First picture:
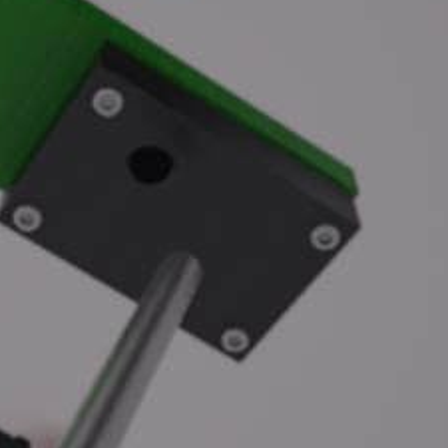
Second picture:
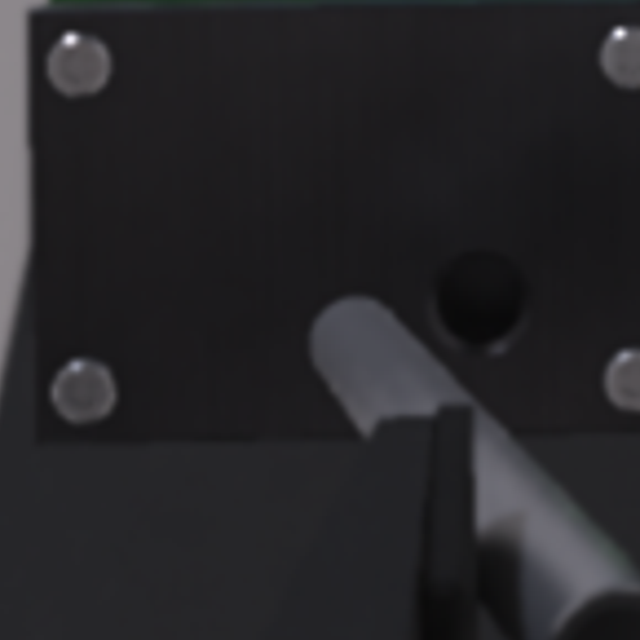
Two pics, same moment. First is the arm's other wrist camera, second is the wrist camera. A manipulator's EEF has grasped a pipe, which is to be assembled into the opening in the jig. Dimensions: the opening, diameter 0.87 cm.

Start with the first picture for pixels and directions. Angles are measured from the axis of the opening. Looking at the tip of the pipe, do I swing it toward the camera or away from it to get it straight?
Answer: Toward

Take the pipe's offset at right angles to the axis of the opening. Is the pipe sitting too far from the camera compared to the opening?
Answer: Yes

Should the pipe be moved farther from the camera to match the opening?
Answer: No

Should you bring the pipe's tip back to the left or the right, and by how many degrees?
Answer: The left, 11.7°

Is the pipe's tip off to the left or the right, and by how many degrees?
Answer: The right, 11.7°

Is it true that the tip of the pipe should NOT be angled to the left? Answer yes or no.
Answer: no

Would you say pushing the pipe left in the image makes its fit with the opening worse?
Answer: No

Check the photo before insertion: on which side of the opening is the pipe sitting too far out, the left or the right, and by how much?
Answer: The right, 7 mm
